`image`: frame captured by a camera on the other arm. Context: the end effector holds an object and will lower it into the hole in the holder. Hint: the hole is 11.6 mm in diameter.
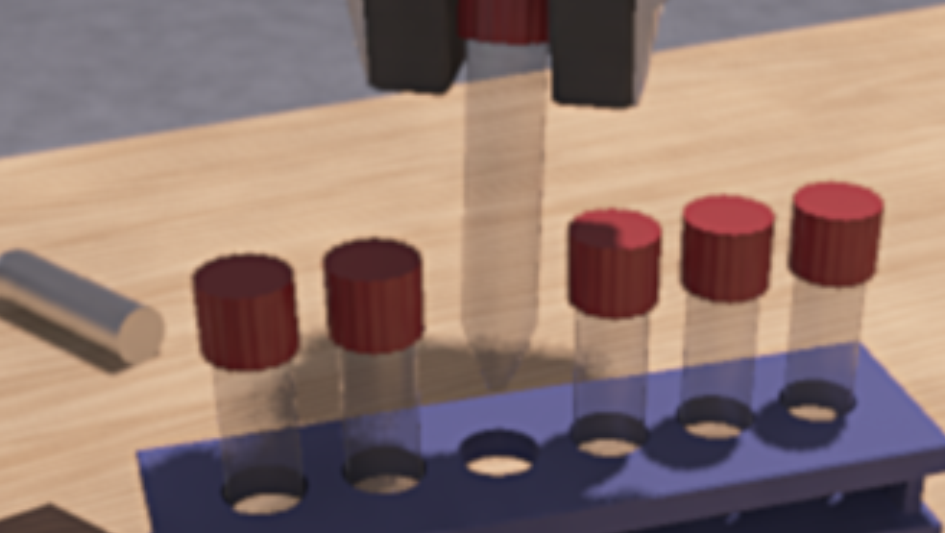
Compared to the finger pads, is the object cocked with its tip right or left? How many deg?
0°
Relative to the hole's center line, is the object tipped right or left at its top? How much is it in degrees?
2° right
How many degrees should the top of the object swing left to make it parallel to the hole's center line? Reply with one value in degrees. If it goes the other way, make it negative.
2
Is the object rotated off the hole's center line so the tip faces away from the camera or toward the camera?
toward
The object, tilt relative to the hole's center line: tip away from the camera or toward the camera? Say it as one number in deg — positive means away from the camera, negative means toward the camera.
-11
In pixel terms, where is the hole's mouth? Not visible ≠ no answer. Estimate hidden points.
(498, 450)
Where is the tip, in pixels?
(497, 388)
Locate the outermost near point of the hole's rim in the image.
(499, 473)
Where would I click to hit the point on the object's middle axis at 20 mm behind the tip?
(501, 243)
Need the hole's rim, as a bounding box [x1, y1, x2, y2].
[457, 428, 540, 473]
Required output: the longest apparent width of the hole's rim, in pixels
83
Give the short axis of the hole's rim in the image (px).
45
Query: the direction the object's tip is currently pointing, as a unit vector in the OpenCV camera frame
[-0.06, 0.92, 0.39]
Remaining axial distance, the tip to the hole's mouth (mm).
10.7 mm
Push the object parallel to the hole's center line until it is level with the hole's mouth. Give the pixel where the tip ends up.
(497, 455)
